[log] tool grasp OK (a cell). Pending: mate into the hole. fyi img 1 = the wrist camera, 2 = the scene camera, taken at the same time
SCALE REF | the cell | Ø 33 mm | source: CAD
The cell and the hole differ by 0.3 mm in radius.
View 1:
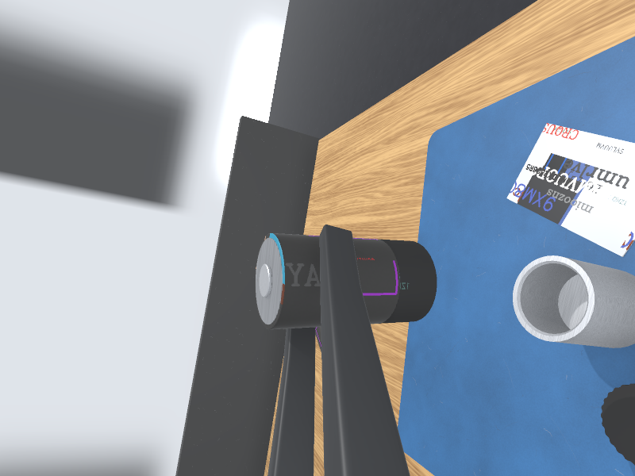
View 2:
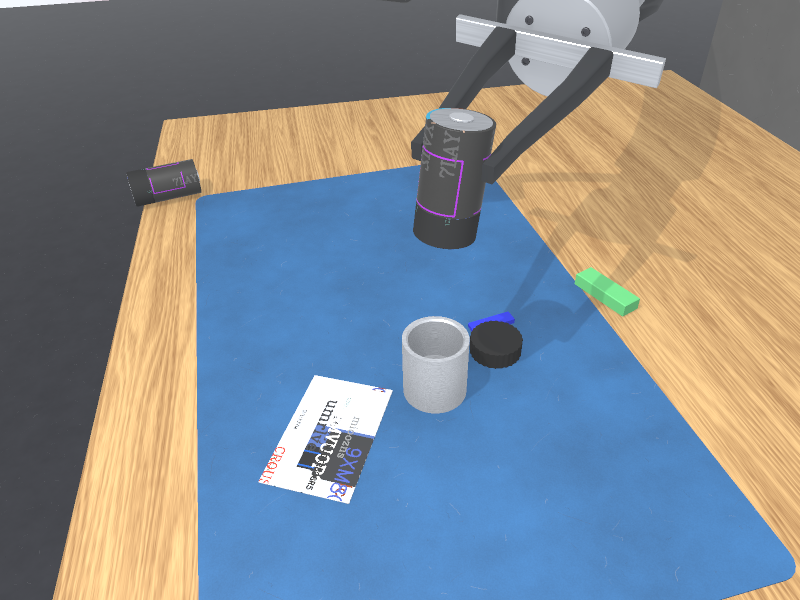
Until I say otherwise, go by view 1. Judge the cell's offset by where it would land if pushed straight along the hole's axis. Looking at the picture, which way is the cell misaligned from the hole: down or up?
Down
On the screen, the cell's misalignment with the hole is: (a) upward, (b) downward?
(b) downward
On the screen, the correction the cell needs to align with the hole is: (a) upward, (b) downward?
(a) upward
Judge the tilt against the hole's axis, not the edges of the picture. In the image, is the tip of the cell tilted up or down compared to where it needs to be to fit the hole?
up
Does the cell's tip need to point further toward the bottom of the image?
Yes
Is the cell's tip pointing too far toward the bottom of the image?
No
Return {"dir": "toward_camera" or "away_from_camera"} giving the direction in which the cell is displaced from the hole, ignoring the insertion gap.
{"dir": "away_from_camera"}
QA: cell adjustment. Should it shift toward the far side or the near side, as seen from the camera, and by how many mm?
Near side, 4.8 mm
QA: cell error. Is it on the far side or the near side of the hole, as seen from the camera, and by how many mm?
Far side, 4.8 mm
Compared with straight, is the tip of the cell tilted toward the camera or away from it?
The tip is tilted 3° away from the camera.
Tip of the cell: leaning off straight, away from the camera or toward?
Away
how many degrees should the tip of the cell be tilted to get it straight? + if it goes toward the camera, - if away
+3°
